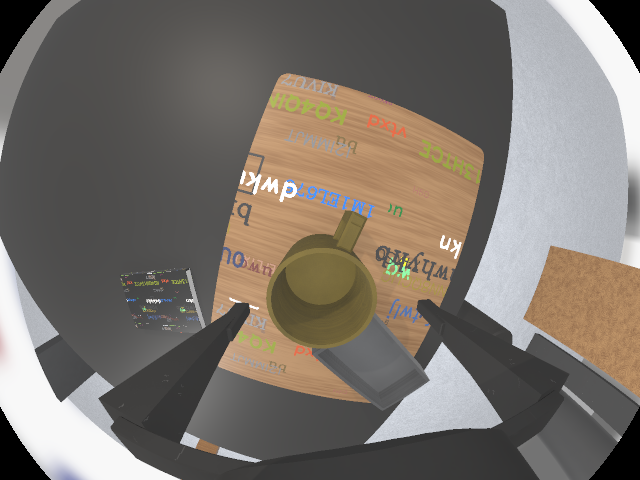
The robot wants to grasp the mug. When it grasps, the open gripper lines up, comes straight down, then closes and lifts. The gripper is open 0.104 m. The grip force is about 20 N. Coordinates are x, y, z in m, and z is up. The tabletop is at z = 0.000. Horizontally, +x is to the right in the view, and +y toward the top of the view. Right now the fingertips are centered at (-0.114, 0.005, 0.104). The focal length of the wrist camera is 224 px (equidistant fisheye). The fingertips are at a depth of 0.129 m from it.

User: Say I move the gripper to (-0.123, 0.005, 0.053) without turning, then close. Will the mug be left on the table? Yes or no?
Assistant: No

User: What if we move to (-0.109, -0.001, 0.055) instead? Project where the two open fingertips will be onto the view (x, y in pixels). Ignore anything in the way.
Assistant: (272, 289) and (397, 287)

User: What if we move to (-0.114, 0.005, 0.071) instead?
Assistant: (262, 289) and (400, 288)

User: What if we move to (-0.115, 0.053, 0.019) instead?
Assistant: (271, 220) and (383, 220)

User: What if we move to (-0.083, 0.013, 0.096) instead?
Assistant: (300, 292) and (452, 285)
